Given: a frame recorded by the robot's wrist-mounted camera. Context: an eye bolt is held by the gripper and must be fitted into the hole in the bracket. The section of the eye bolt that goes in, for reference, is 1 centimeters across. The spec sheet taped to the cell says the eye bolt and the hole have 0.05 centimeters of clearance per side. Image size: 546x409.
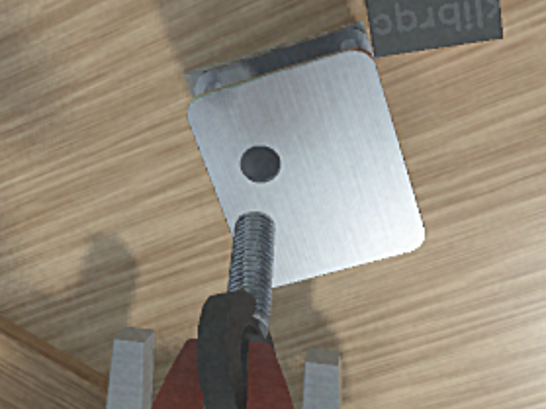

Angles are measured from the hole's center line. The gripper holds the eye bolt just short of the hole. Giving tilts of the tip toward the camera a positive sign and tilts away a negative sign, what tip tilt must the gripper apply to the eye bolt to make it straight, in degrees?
-17°

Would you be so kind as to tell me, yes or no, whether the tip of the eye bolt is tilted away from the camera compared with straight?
No

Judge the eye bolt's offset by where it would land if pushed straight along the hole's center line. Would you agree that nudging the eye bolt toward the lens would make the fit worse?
No

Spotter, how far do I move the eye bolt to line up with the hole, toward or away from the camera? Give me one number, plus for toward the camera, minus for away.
+3.0 mm

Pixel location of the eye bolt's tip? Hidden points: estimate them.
(255, 225)

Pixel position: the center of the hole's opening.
(260, 164)

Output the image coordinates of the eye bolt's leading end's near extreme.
(256, 210)

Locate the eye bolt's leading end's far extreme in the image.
(254, 239)

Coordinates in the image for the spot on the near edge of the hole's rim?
(262, 145)

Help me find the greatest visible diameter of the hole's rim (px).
41

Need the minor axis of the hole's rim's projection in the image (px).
38

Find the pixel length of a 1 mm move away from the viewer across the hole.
3.4

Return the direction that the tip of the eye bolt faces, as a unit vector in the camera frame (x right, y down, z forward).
[0.07, -0.61, 0.79]

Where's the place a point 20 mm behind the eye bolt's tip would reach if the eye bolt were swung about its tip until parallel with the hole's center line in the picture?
(251, 268)

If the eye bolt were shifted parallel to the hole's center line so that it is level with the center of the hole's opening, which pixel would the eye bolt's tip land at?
(259, 174)
